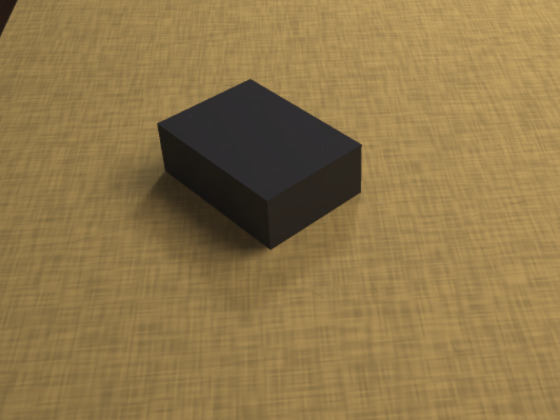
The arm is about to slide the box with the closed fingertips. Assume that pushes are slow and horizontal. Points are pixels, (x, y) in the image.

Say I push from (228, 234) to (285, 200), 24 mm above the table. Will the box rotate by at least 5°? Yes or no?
Yes
